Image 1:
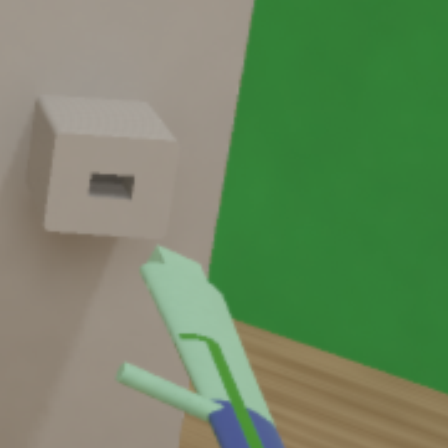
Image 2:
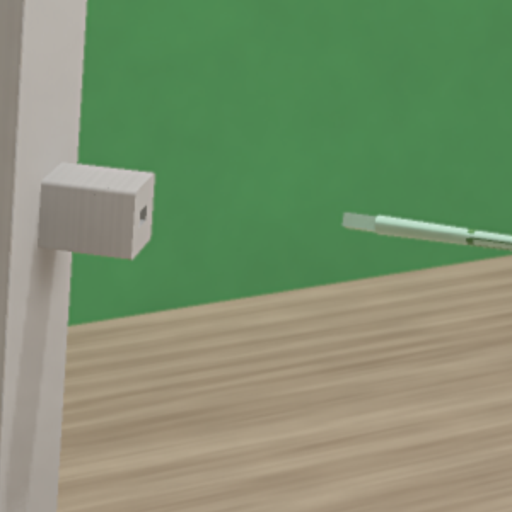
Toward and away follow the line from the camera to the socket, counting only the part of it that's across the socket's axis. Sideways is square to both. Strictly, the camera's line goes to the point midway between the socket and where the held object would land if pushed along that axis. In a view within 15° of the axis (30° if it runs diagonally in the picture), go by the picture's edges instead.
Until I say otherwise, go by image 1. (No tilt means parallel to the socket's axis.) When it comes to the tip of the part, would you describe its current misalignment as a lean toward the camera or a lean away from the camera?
Away
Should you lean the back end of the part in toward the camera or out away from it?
away
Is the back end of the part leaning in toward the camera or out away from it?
toward
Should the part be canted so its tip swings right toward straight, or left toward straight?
Left
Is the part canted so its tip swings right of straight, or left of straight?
Right
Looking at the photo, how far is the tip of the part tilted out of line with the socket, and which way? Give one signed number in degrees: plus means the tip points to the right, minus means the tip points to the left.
3°
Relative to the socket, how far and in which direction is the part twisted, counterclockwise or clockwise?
It's twisted 20° clockwise.
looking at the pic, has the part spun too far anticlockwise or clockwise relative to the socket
clockwise
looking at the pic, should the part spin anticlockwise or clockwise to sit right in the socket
anticlockwise
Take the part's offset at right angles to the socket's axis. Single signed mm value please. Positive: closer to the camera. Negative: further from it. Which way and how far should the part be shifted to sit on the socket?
-3.2
